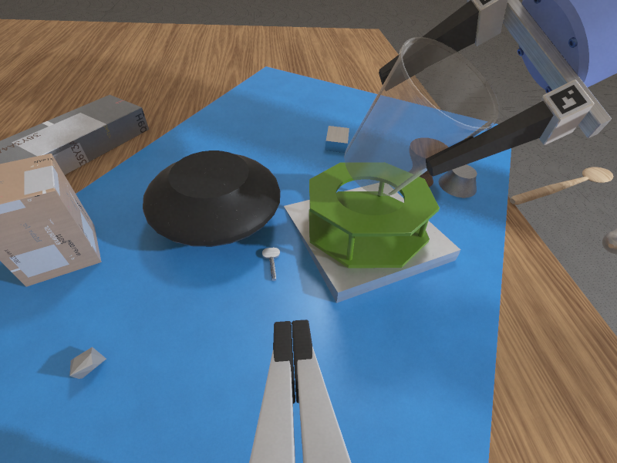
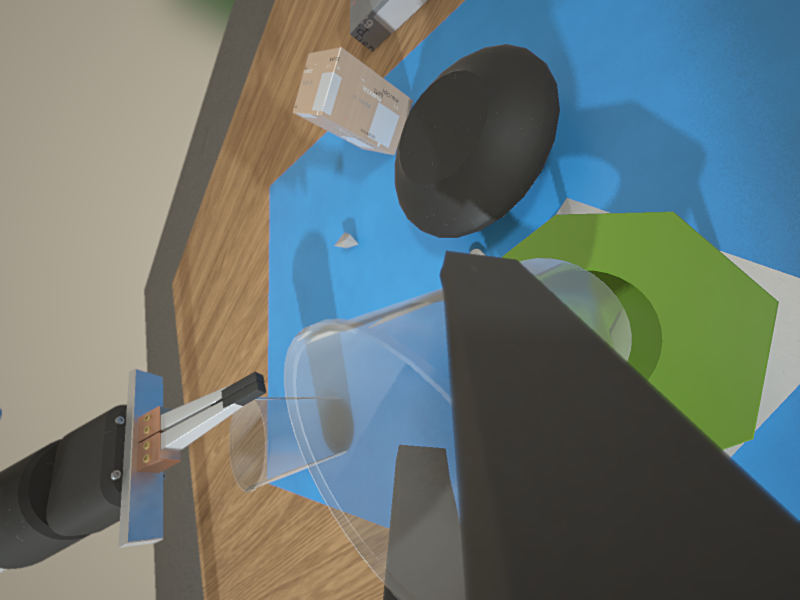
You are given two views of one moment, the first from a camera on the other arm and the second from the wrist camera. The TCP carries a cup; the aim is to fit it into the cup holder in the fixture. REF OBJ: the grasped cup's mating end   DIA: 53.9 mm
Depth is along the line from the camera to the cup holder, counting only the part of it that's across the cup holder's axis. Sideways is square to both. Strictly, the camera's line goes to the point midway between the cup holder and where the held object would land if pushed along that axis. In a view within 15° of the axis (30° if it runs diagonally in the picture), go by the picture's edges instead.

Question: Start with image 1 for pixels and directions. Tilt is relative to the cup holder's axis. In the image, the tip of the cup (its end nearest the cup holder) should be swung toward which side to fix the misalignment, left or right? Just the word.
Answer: right

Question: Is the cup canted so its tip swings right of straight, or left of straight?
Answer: Left

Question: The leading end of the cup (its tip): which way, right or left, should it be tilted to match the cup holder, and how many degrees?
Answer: Right, 25°

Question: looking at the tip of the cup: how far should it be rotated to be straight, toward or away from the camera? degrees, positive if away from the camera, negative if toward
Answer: -16°

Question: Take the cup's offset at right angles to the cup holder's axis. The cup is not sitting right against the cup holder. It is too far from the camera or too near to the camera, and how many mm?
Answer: Too near to the camera, by 3.1 mm.
